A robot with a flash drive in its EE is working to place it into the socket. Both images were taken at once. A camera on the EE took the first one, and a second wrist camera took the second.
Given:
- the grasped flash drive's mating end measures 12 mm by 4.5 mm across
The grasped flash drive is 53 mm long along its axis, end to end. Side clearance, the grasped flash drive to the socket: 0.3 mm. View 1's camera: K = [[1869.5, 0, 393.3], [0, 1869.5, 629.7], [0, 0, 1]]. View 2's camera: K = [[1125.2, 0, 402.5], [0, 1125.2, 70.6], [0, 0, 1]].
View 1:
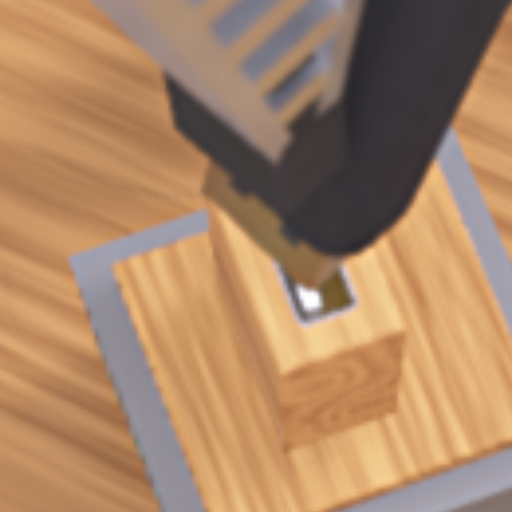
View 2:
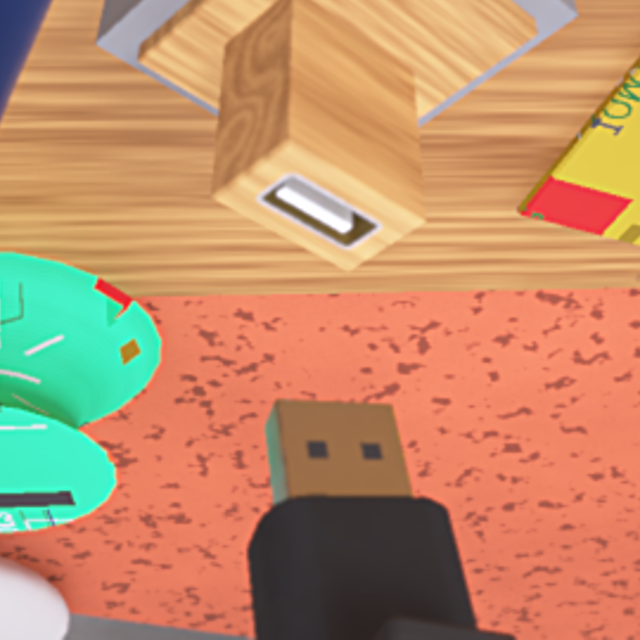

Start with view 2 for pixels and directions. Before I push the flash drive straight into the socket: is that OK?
No. Swing the flash drive's tail end 8.2° to the left and 6.6° further from the camera, pivoting on its tip. Roll it 25.5° clockwise, as seen from its tail end. Move the flash drive 0.8 mm to the left and 6.6 mm nearer to the camera. Then push it straight in.
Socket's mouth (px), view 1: (303, 253)
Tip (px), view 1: (273, 226)
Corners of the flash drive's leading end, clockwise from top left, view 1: (199, 191), (238, 157), (346, 262), (308, 297)
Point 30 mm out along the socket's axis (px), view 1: (299, 89)
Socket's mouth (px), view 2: (320, 212)
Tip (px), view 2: (328, 413)
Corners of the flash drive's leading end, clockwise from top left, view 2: (275, 396), (393, 401), (379, 430), (262, 426)
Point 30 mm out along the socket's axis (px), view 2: (320, 486)
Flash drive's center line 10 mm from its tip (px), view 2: (345, 506)
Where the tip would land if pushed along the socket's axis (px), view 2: (328, 250)
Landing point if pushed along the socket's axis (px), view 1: (278, 318)
